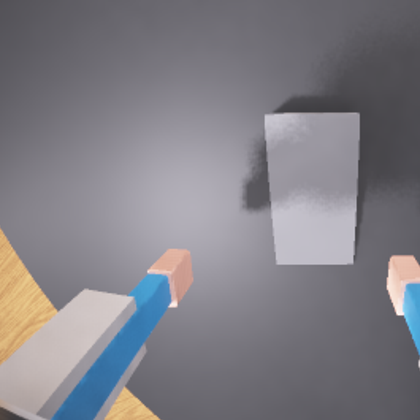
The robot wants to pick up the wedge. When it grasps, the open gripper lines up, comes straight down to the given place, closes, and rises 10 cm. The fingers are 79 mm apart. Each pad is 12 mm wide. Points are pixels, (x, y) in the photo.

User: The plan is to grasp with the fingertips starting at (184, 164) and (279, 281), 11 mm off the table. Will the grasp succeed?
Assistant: No
